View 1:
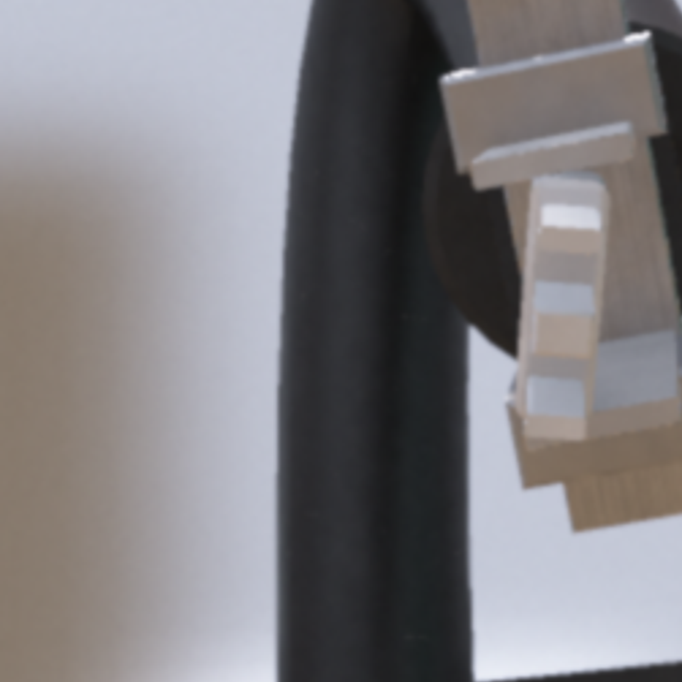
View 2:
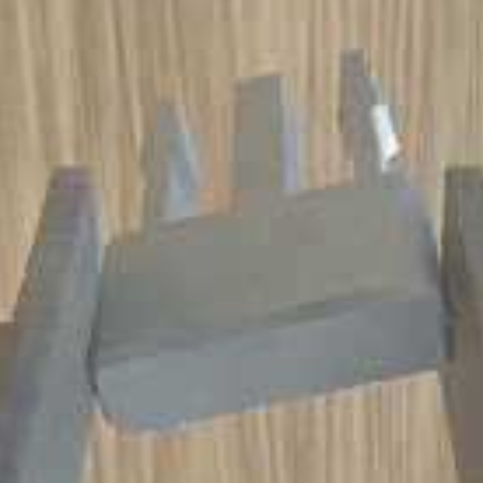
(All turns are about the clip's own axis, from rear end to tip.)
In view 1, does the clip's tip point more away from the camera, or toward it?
toward

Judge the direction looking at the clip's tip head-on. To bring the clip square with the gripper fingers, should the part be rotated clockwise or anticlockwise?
anticlockwise

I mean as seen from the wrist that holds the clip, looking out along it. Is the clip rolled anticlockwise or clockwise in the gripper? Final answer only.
anticlockwise

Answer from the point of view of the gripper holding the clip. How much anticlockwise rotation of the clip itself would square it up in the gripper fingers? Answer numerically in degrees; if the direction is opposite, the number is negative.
-15

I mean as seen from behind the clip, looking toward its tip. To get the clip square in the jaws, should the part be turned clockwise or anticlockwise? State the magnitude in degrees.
clockwise, 15 deg
